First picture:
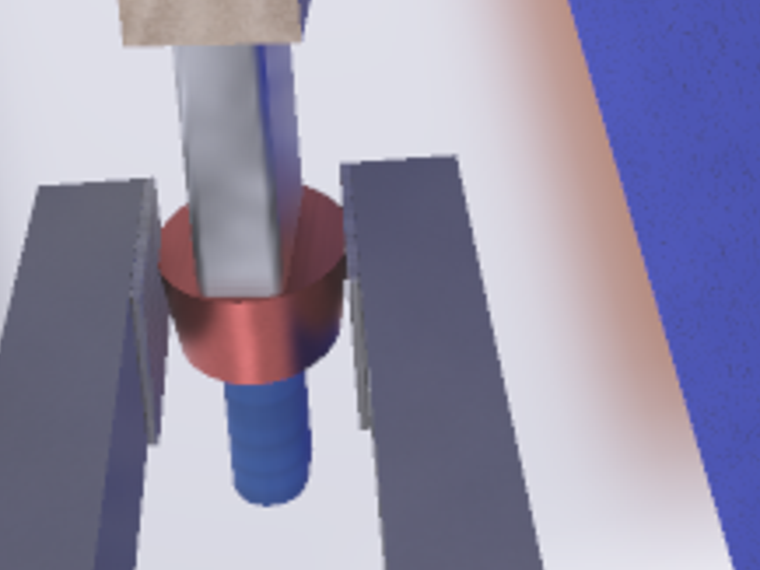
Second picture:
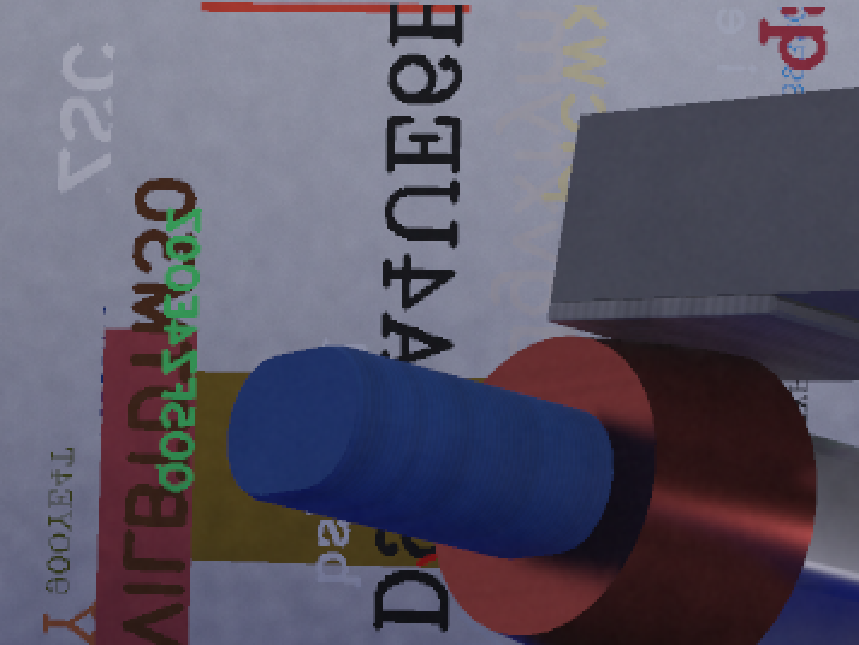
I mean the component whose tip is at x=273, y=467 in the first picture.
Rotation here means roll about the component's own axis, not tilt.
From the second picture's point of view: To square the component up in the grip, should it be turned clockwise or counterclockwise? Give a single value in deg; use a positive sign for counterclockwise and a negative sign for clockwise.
-7
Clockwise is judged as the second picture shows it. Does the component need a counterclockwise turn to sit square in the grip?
no
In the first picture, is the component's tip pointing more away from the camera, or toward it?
away
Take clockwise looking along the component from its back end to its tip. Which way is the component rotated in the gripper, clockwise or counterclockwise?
clockwise
